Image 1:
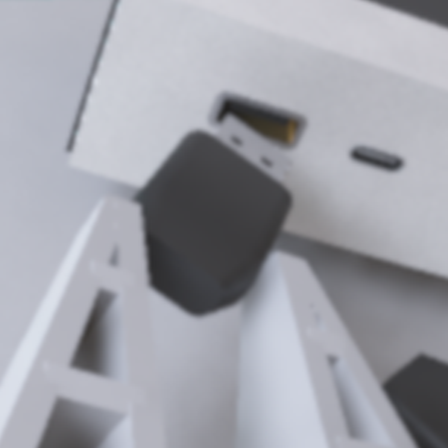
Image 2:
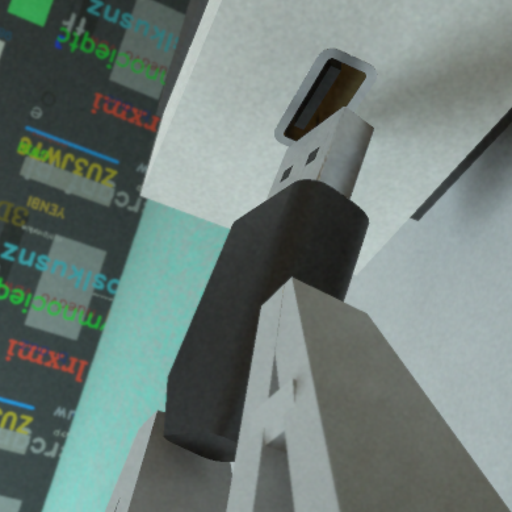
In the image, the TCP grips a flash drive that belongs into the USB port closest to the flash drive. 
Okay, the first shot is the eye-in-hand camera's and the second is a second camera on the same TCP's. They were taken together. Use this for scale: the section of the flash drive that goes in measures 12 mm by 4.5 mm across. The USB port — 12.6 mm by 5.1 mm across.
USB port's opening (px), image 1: (257, 121)
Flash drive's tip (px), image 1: (253, 147)
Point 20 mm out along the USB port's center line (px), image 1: (252, 206)
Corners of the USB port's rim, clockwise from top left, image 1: (224, 96), (301, 121), (289, 145), (213, 121)
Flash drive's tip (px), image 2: (328, 138)
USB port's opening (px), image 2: (323, 106)
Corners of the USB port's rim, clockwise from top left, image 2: (329, 56), (368, 74), (317, 150), (281, 135)
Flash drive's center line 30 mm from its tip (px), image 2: (241, 368)
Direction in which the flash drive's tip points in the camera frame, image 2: [0.33, -0.85, 0.40]
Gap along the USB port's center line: 5 mm
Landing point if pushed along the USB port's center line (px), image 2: (330, 110)
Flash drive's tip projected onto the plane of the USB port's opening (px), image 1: (254, 126)
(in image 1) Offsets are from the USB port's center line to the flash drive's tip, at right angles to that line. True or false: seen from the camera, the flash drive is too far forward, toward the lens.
False
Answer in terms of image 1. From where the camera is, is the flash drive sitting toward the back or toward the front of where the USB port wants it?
back
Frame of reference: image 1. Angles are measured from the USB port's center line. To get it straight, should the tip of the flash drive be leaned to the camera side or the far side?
Lean it 13° to the camera side.
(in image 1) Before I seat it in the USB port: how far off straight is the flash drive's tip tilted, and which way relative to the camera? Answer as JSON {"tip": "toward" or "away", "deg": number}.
{"tip": "away", "deg": 13}
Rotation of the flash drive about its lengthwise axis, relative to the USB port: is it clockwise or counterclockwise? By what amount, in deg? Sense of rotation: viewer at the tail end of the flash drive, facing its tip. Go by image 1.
Clockwise, 11 deg
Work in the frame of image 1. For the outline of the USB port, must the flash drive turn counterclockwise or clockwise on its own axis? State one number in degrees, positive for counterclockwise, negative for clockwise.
11
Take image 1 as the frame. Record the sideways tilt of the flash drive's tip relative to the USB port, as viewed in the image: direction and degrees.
Right, 13°
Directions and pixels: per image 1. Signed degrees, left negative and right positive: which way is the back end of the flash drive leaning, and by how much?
-13°
